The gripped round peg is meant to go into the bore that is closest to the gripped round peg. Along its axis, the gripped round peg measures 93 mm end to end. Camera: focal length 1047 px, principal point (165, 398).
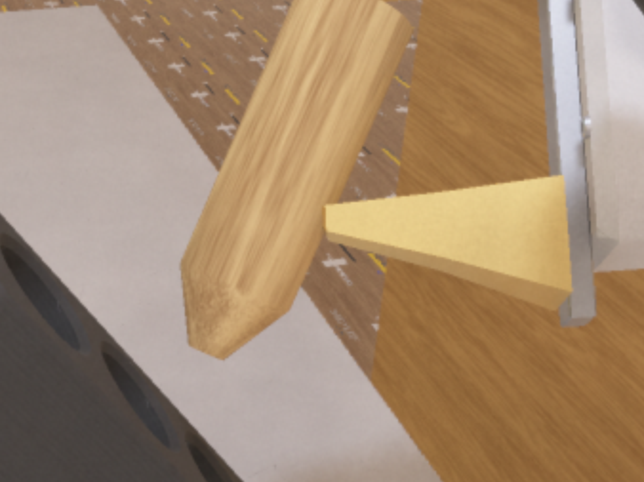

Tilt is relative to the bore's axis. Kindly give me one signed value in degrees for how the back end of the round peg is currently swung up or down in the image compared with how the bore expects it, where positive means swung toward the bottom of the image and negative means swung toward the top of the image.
-31°
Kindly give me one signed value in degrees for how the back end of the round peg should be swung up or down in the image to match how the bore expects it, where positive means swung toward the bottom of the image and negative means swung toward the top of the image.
+31°
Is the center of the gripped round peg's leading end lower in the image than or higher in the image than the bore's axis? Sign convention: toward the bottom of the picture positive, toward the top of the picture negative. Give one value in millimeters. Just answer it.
0
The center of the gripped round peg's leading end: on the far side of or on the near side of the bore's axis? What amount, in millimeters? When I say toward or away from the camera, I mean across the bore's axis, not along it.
Can't tell exactly from this view: somewhere between 5 mm to the near side and 6 mm to the far side. I'd look again from closer, or from another side.
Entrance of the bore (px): (141, 396)
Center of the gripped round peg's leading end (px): (205, 352)
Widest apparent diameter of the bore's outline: 120 px
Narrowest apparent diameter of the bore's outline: 23 px
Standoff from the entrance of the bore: 20 mm
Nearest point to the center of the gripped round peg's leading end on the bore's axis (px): (205, 351)
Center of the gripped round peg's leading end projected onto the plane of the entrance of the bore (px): (141, 397)
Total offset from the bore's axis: 0 mm
